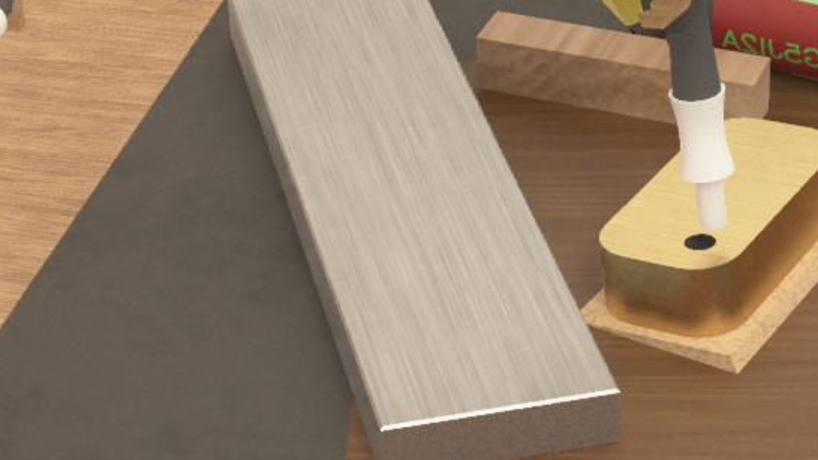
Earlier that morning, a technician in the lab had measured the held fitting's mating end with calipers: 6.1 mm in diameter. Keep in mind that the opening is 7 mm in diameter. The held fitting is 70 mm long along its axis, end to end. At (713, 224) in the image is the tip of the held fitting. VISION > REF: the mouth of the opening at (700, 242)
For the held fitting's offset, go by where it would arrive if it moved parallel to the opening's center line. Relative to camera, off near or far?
Near
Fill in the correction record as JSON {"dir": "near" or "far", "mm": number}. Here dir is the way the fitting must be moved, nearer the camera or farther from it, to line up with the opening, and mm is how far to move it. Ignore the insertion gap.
{"dir": "far", "mm": 1.4}
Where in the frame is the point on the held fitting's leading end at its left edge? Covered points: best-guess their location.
(699, 225)
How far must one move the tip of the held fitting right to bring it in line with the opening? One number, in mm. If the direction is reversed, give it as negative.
-3.2
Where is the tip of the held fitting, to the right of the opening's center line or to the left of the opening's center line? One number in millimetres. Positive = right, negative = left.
3.2
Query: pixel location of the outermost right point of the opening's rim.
(716, 240)
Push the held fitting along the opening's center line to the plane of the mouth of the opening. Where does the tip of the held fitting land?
(715, 244)
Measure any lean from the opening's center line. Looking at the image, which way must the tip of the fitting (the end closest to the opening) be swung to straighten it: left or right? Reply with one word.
left
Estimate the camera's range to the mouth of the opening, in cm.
58.9 cm
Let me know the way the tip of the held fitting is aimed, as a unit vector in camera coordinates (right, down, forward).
[0.16, 0.91, 0.39]
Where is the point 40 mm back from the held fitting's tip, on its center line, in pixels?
(692, 54)
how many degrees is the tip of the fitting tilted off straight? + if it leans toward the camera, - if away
+3°
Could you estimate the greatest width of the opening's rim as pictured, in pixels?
32 px
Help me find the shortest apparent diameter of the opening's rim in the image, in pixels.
16 px
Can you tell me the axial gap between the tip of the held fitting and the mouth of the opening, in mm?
5.1 mm
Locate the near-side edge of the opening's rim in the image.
(700, 250)
